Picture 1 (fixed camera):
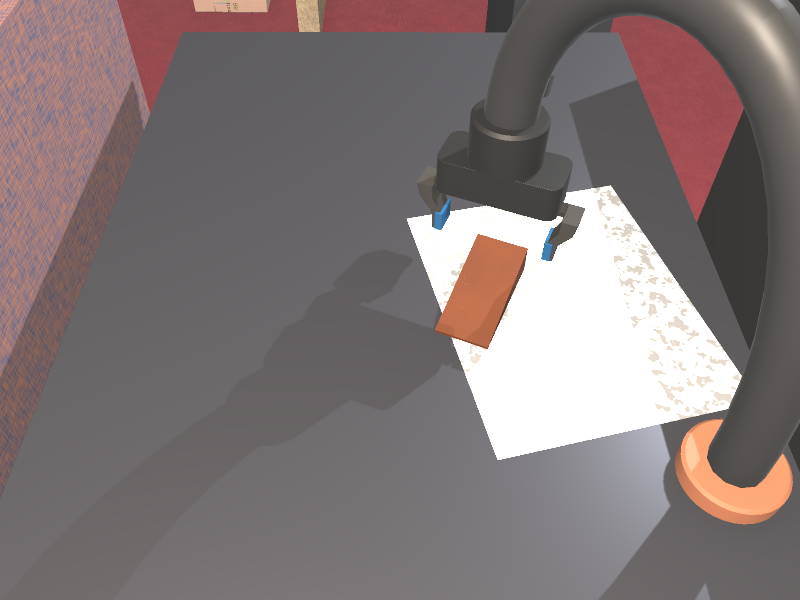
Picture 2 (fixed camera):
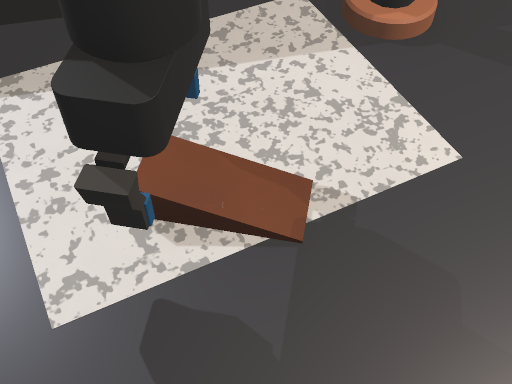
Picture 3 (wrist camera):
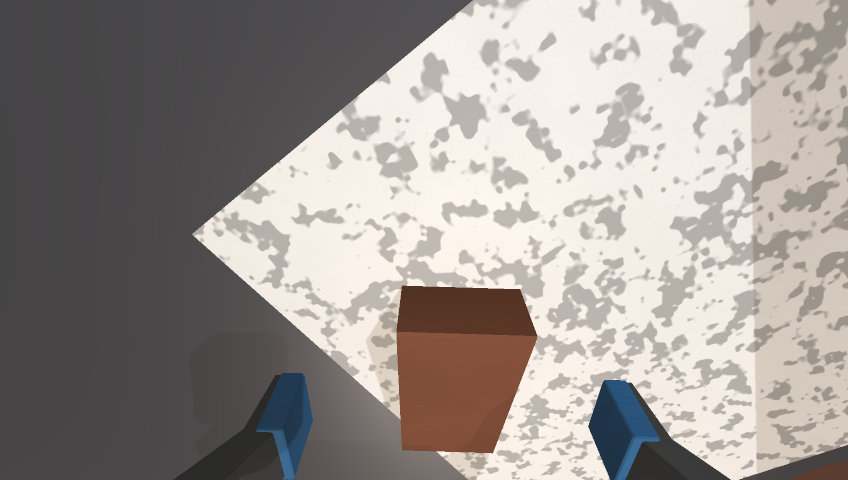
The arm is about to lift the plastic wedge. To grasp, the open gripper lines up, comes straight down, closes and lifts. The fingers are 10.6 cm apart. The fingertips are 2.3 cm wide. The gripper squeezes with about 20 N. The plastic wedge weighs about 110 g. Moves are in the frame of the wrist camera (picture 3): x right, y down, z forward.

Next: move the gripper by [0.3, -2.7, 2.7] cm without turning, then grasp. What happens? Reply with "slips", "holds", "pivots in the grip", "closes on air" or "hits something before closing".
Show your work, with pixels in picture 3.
Open fingertips: [334, 312] and [573, 317]
Their height above the table: 1.4 cm
Way in: clear.
The fingers overlap it by 1.8 cm from their tips.
Width at the pads: 5.5 cm
Once gripped, the pads press on it head-on.
Weight: about 110 g
Center of mass: [456, 371], 3.8 cm horizontally from the middle of where it's gripped
The pads can hold that.
Answer: holds
